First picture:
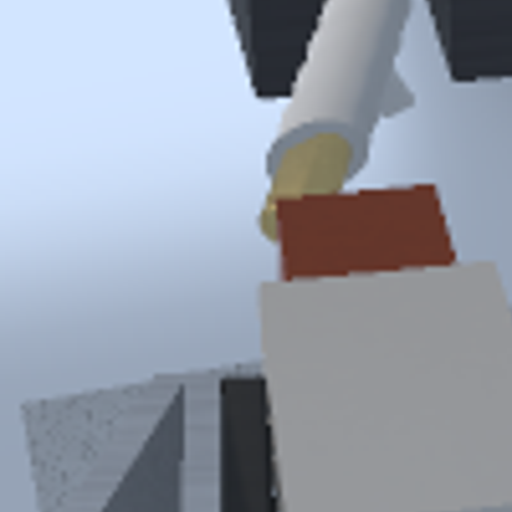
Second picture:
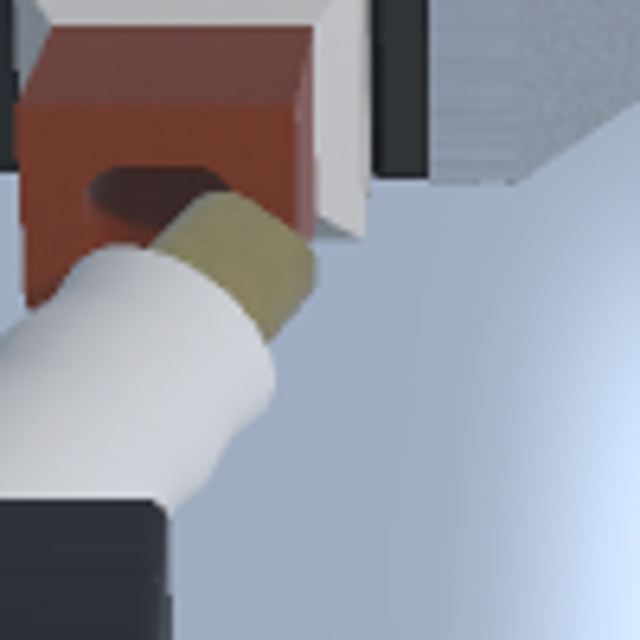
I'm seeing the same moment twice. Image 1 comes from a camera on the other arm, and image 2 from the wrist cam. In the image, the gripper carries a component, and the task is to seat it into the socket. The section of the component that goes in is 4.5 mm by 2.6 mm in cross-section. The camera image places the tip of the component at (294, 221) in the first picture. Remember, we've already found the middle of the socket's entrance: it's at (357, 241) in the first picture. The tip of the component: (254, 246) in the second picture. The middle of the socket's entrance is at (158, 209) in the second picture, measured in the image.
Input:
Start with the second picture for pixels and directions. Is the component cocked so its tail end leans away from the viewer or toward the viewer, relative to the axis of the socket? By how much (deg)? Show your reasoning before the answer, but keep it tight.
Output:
Tip at (254, 246)
10 mm back along its center line: (121, 390)
If it were straight, that would be at (222, 391)
The difference has a component of 29.7 px away from the viewer
At about 33.64 px/mm, that's 29.7 / 33.64 = 0.9 mm
Its tail end leans asin(0.9 / 10) = 5° that way, so its tip points toward the viewer
Answer: Away, 5°

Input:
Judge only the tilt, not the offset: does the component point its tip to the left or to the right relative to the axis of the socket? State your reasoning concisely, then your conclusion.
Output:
Tip at (254, 246)
10 mm back along its center line: (121, 390)
If it were straight, that would be at (222, 391)
The difference has a component of 97.7 px to the left
At about 36.91 px/mm, that's 97.7 / 36.91 = 2.6 mm
Its tail end leans asin(2.6 / 10) = 15° that way, so its tip points to the right
Answer: Right

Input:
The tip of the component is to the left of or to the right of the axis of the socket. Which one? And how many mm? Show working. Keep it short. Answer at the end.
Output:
Tip at (254, 246), socket at (158, 209)
Gap along the axis ≈ 2.6 mm
Pushed straight in, it lands at (261, 214)
Its miss has a component of 100.5 px to the right
Scale that way ≈ 32.31 px/mm
Offset = 100.5 / 32.31 = 3.1 mm
Answer: Right, 3.1 mm

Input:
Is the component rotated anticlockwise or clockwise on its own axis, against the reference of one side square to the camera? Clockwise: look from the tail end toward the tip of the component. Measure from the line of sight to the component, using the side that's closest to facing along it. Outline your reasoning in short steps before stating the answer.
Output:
Across its tip, its midline runs from (194, 204) to (314, 289)
Square to the camera, that would run from (200, 196) to (308, 297)
So it's rolled about 9° anticlockwise
Answer: Anticlockwise

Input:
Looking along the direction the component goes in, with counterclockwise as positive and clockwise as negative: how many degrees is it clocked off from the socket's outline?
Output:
-31°
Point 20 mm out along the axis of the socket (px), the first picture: (320, 58)
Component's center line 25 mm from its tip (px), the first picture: (366, 11)
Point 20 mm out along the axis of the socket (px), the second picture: (65, 515)
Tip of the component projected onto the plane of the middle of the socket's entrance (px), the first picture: (298, 248)

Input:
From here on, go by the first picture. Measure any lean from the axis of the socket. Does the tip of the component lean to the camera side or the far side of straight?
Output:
It leans to the camera side, by 3°.

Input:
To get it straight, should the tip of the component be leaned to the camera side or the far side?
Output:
Lean it 3° to the far side.
